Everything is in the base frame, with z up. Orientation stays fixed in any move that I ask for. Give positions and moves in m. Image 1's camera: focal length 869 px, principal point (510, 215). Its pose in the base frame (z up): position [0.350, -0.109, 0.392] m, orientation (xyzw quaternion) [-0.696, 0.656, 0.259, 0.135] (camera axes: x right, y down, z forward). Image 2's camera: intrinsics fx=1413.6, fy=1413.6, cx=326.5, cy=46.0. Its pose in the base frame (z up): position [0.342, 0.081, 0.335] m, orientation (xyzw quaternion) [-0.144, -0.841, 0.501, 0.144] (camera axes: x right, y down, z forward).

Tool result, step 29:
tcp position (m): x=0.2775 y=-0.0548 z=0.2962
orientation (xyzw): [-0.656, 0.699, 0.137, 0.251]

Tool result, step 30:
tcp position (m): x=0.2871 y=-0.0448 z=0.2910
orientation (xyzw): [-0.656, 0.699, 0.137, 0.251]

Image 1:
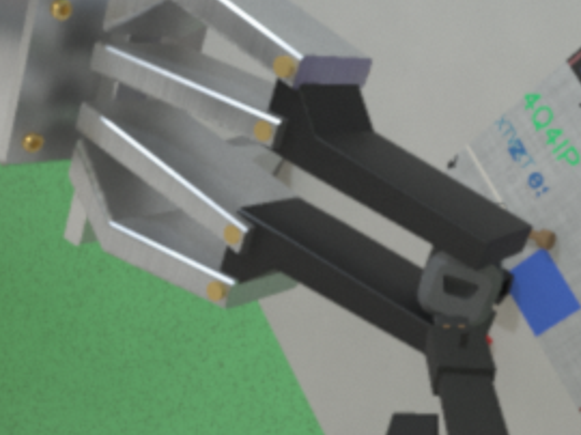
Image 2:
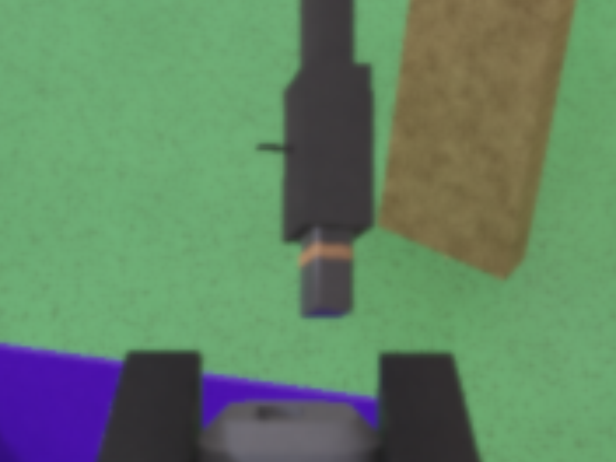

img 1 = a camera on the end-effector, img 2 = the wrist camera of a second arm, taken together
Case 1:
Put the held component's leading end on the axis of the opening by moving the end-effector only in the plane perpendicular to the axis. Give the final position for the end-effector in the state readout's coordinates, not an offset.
x=0.2909 y=-0.0463 z=0.2907

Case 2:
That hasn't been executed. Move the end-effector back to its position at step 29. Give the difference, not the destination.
x=-0.0096 y=-0.0100 z=0.0052
